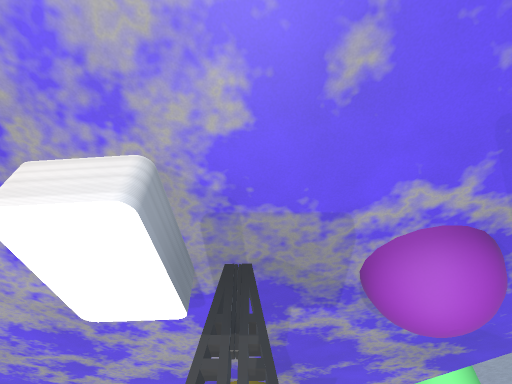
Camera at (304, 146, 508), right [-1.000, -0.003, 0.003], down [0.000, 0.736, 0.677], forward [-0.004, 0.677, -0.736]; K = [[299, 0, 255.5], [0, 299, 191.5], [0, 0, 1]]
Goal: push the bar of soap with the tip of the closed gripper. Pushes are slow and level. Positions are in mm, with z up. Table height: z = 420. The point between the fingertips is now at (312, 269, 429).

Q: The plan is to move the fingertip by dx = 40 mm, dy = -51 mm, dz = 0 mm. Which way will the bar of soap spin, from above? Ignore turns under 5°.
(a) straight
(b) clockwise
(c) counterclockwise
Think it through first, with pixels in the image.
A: The push goes from (238, 269) to (121, 189).
In the image, it goes mostly left.
The center of mass is at (113, 251). Projected to the push's height, it's at (115, 245).
The push's line passes above the center of mass.
Pushing left, above the center of mass, turns it counterclockwise.
Answer: c
